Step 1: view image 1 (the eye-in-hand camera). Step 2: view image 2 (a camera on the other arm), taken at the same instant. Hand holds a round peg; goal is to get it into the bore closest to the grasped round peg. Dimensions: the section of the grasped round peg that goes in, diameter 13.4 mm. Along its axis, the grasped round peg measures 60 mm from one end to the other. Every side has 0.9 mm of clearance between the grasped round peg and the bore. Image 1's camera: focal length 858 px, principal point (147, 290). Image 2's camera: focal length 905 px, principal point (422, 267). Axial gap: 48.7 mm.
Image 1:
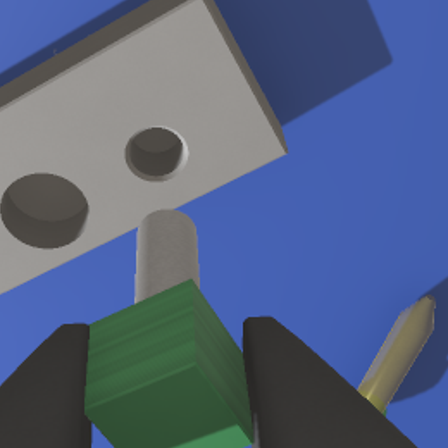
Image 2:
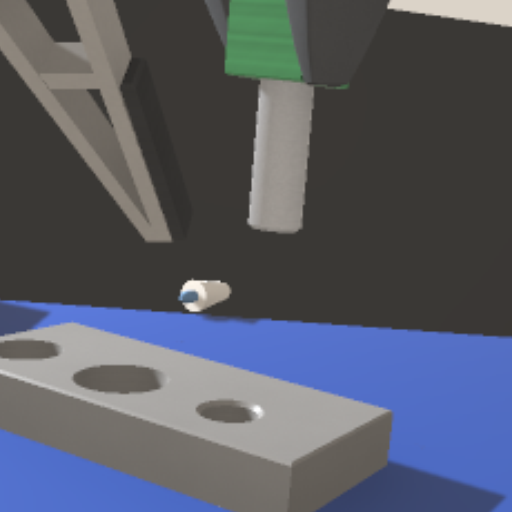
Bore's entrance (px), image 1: (156, 154)
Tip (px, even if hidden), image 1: (166, 231)
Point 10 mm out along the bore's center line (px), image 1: (157, 172)
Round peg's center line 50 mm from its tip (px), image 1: (168, 387)
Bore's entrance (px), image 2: (230, 410)
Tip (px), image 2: (274, 228)
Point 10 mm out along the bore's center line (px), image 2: (233, 374)
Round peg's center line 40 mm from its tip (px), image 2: (288, 69)
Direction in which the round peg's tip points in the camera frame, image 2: [-0.11, 0.98, 0.15]
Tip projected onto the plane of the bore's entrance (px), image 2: (257, 410)
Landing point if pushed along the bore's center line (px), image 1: (162, 131)
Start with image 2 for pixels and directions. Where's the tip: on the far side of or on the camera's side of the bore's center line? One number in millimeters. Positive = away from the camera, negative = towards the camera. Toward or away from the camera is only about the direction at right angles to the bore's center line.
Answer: 1.5
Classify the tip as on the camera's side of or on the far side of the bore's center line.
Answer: Far side
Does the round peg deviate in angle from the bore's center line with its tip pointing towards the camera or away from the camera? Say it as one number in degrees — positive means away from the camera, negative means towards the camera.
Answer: -1
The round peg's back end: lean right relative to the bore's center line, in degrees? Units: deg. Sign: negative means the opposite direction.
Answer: 0
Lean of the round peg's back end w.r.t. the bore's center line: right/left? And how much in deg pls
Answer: 0°
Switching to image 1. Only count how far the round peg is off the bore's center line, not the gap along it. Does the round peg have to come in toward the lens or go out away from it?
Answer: out
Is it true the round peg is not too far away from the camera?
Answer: Yes
